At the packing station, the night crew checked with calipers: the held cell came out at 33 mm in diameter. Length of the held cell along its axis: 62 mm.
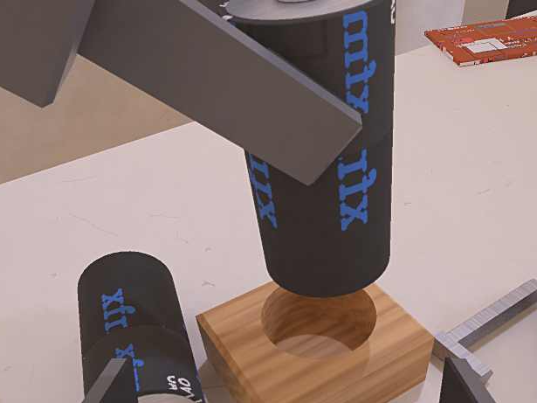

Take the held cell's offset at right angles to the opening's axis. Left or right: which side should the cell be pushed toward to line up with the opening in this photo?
left
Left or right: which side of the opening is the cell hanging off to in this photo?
right
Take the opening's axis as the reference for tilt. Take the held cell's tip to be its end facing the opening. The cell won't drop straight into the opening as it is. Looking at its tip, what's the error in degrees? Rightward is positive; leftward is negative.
+3.3°
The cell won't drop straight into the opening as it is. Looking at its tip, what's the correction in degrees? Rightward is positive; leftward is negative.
-3.3°
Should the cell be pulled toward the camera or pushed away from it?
pushed
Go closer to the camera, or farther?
Farther.
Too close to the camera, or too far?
Too close.
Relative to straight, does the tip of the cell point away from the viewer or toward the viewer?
toward
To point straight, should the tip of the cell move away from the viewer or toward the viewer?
away
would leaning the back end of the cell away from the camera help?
no
